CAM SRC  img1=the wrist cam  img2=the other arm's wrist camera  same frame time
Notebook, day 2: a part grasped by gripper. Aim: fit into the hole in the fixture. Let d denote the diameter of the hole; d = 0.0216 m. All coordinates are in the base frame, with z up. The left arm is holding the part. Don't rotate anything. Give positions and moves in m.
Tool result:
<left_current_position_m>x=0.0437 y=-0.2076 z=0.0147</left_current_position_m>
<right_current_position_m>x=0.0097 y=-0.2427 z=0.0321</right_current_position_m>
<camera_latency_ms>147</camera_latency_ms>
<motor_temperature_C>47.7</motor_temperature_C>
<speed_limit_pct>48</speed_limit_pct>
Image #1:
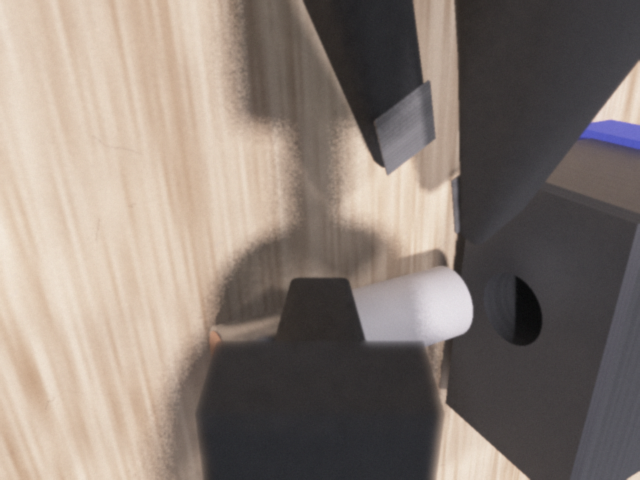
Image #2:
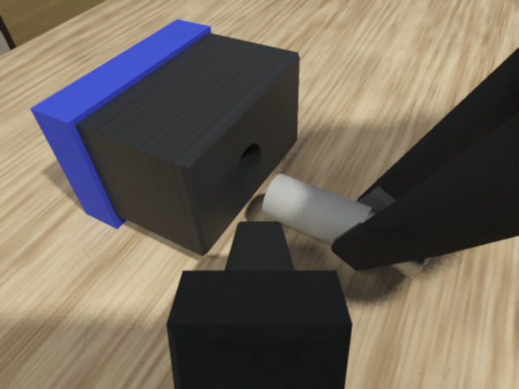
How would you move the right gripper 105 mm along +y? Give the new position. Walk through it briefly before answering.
Now at x=0.0097 y=-0.2427 z=0.0321
Move by x=0.0000 y=0.1050 z=0.0000
x: 0.0097 + 0.0000 = 0.0097
y: -0.2427 + 0.1050 = -0.1377
z: 0.0321 + 0.0000 = 0.0321
Answer: x=0.0097 y=-0.1377 z=0.0321
